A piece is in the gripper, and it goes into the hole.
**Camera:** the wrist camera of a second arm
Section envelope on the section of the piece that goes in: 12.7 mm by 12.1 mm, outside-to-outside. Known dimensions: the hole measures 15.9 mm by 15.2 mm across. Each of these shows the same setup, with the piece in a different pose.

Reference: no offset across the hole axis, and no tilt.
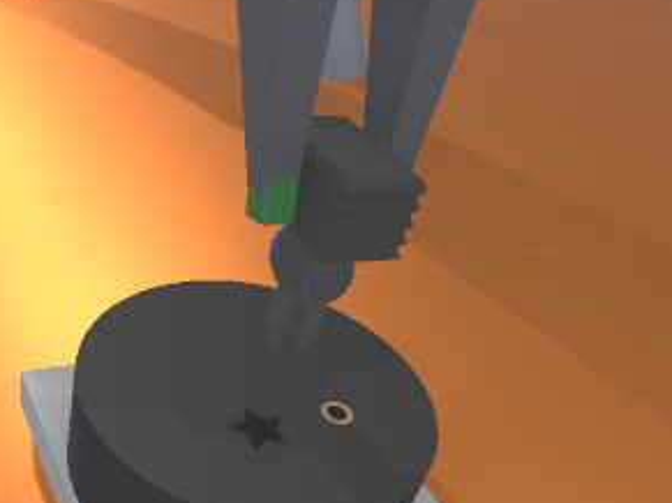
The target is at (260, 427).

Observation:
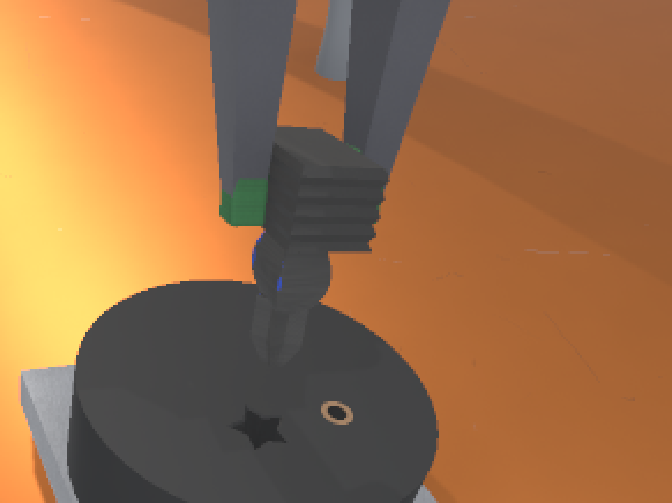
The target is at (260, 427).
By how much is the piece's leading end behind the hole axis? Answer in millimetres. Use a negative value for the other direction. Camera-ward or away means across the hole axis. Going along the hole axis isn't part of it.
-2
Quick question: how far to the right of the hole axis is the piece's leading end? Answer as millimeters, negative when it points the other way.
-2
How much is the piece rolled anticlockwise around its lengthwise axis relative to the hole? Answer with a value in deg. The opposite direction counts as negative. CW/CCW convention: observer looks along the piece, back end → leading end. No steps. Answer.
-6
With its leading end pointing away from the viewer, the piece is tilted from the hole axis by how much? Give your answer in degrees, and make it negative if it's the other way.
-7
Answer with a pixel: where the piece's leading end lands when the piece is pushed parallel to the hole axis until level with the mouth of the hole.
(252, 430)
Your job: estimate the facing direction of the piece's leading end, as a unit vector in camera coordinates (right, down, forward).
[-0.17, 0.85, 0.49]

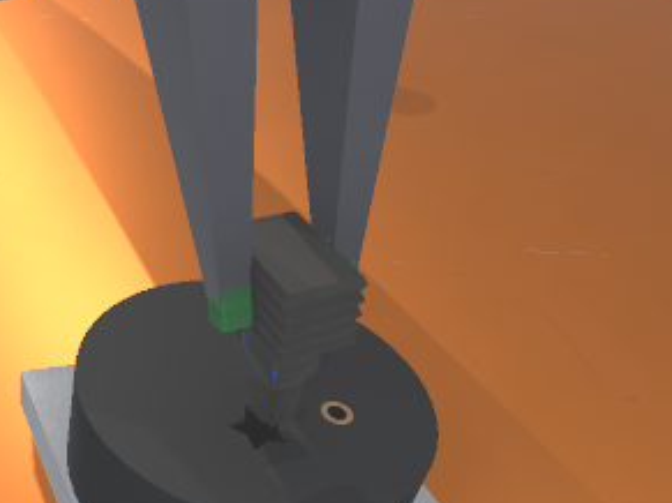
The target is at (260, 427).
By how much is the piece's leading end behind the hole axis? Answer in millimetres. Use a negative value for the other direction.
1
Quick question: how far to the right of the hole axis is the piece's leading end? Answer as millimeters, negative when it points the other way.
2
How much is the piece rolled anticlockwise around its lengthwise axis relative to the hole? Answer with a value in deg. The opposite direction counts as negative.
1
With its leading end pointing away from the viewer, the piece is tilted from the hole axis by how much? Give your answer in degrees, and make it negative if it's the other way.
4
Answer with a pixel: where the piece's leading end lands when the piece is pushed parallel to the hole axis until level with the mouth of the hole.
(270, 426)
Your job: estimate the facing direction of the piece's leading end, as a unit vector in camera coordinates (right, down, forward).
[-0.09, 0.75, 0.65]

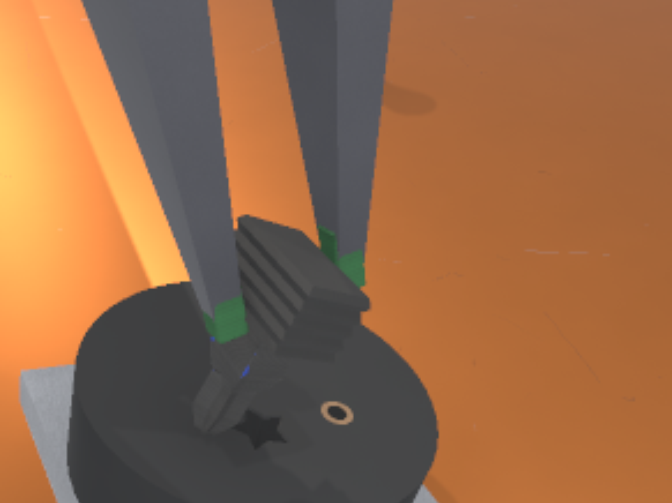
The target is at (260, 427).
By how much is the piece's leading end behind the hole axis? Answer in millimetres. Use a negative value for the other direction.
-7
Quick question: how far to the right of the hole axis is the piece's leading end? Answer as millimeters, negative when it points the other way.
-14
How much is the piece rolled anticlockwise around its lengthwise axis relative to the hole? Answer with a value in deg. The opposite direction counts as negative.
3
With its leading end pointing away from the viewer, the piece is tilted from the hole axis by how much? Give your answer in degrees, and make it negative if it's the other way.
-11
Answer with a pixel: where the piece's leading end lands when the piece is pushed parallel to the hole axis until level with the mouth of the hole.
(204, 431)
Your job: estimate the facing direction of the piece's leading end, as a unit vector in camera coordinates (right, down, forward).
[-0.48, 0.77, 0.41]

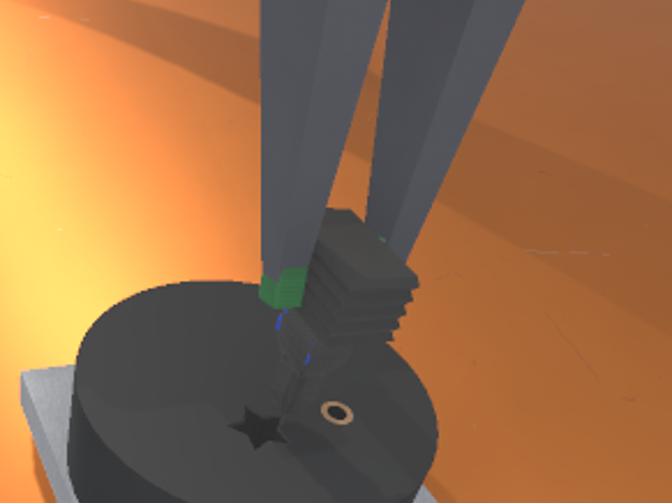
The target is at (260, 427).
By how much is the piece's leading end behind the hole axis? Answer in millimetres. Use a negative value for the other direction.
7
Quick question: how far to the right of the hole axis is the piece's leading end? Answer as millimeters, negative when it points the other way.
5
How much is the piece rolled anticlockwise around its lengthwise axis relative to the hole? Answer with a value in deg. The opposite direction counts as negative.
0
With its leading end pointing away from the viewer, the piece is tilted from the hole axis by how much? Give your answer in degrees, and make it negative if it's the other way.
-1
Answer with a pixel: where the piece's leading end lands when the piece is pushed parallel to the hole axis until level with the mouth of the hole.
(282, 417)
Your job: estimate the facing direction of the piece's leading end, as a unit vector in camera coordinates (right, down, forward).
[-0.29, 0.76, 0.59]

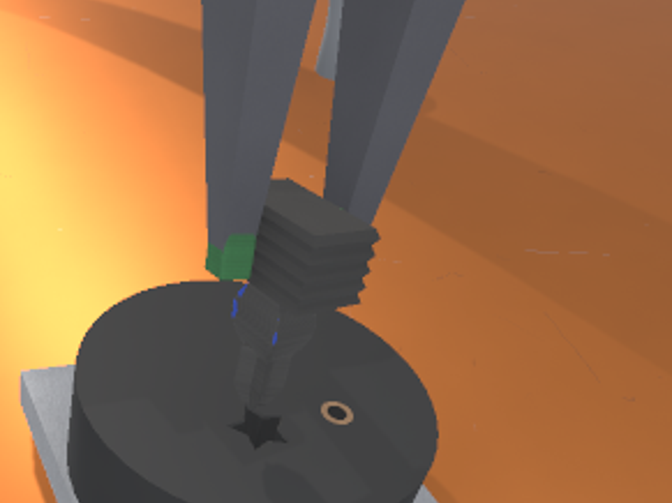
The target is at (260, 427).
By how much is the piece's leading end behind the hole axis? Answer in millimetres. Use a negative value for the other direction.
-4
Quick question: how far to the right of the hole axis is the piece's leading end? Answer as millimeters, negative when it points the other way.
-4
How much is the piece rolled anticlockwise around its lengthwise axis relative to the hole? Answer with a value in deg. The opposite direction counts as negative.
10
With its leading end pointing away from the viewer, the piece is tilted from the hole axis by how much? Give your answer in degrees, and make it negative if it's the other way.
-6
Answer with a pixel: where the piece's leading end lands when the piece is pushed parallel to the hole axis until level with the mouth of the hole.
(244, 434)
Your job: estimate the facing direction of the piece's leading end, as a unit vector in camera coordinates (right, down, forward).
[-0.21, 0.84, 0.51]

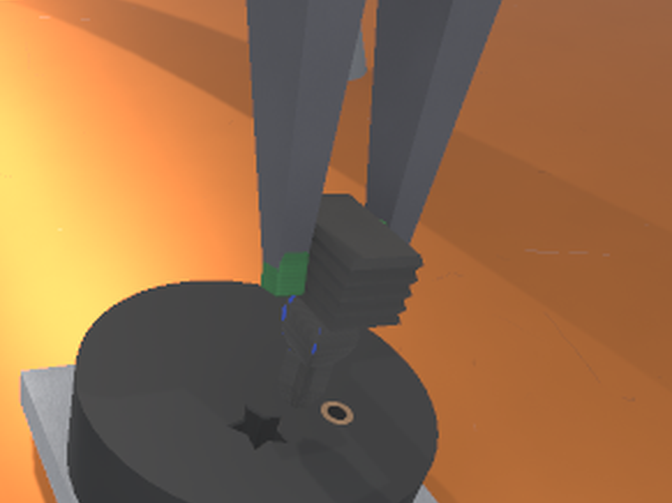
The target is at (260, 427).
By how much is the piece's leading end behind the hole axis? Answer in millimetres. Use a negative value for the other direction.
6
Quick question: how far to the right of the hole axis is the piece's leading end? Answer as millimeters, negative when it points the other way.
7
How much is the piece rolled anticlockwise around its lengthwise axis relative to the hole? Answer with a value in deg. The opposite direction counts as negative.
0
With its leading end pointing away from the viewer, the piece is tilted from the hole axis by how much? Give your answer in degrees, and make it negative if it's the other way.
-2
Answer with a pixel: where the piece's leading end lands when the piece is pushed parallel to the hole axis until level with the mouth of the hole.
(288, 422)
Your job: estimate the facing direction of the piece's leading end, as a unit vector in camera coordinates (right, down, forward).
[-0.23, 0.79, 0.57]

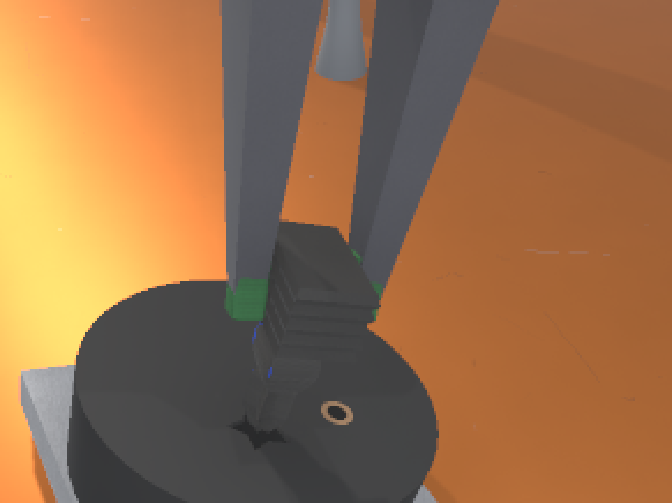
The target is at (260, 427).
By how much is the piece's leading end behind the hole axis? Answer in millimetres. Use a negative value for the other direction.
0
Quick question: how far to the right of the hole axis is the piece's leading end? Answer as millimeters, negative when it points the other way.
0
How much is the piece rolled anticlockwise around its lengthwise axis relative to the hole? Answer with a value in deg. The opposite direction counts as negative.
-14
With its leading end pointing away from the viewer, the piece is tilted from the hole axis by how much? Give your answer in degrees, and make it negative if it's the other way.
-1
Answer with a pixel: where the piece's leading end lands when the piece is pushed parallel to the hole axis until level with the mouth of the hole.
(260, 426)
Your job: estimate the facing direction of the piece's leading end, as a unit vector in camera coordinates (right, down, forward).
[-0.27, 0.77, 0.58]
